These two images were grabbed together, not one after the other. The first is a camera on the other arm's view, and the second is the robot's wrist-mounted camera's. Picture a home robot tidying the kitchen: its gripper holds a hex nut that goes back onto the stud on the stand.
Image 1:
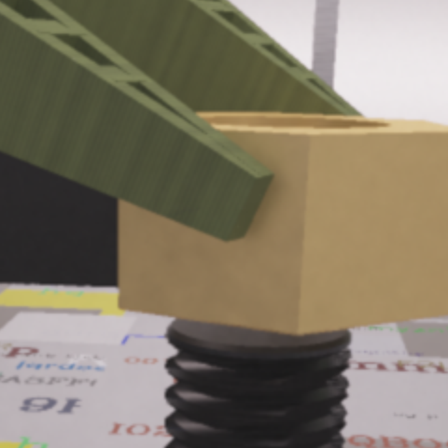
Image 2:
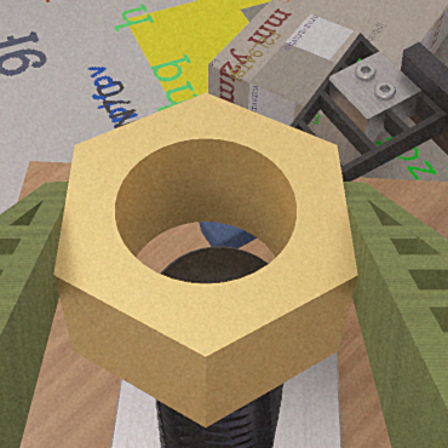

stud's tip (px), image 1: [259, 325]
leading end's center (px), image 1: [275, 293]
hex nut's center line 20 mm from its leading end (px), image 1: [284, 125]
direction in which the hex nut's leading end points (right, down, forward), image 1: [-0.02, 0.94, 0.35]
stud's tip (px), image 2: [219, 304]
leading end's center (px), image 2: [205, 286]
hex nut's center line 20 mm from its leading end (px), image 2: [205, 207]
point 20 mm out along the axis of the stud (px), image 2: [221, 230]
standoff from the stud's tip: 3.8 mm
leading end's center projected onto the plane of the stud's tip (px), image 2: [205, 298]
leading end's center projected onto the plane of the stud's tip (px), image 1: [273, 323]
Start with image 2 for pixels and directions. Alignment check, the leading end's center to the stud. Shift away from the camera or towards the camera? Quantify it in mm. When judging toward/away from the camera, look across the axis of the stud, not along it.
towards, 1.0 mm
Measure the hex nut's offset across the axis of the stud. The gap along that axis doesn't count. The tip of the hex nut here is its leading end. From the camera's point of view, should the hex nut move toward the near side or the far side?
Toward the near side.
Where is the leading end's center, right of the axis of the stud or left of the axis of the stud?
left
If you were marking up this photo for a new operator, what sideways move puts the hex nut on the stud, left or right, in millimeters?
Right, 2.2 mm
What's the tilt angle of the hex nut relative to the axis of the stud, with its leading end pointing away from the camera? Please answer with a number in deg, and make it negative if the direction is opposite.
0
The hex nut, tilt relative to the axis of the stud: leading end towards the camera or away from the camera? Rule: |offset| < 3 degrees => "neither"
neither
